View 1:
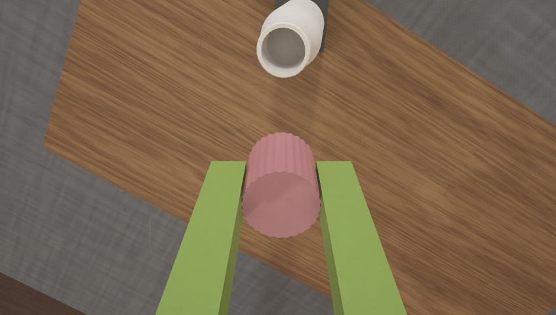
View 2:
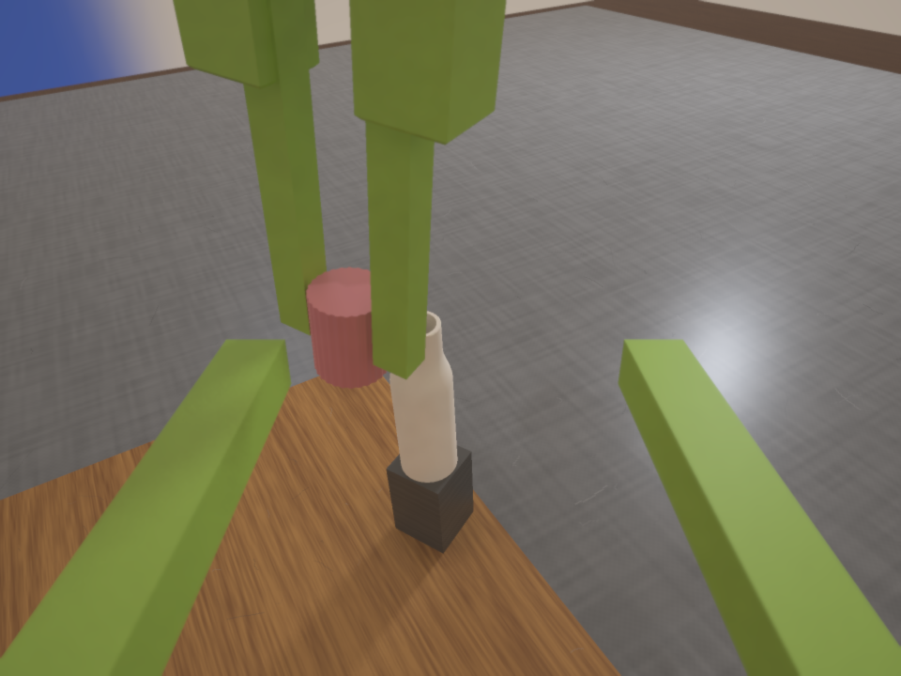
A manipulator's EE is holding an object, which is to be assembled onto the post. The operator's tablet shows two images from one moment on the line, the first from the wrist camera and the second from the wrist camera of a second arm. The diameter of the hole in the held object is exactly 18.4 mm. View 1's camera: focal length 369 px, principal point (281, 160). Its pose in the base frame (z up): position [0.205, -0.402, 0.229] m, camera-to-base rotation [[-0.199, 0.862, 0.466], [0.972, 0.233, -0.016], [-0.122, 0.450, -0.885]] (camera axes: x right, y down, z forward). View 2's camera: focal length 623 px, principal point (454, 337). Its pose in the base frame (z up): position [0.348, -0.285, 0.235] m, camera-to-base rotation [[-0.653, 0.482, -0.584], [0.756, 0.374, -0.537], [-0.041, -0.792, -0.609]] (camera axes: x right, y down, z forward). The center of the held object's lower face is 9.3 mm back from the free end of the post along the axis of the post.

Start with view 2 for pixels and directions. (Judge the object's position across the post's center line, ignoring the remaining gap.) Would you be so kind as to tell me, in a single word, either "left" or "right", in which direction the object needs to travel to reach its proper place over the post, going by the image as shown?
right
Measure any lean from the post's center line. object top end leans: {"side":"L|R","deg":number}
{"side":"R","deg":5}
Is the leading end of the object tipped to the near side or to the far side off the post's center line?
far side
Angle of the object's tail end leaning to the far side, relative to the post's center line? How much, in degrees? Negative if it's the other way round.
-5
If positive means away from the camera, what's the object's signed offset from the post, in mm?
-27.5 mm
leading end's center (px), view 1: (281, 162)
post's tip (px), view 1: (283, 51)
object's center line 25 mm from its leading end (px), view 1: (281, 203)
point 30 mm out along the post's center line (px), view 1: (268, 74)
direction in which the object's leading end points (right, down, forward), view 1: [0.00, -0.46, 0.89]
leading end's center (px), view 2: (352, 361)
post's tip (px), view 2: (415, 323)
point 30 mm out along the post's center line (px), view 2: (408, 246)
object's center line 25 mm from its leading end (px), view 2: (348, 294)
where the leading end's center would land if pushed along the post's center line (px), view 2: (356, 385)
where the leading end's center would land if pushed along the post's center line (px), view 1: (284, 150)
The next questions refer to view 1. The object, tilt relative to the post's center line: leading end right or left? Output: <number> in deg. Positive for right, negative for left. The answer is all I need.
-7
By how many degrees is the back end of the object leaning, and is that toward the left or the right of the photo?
7°, toward the right.
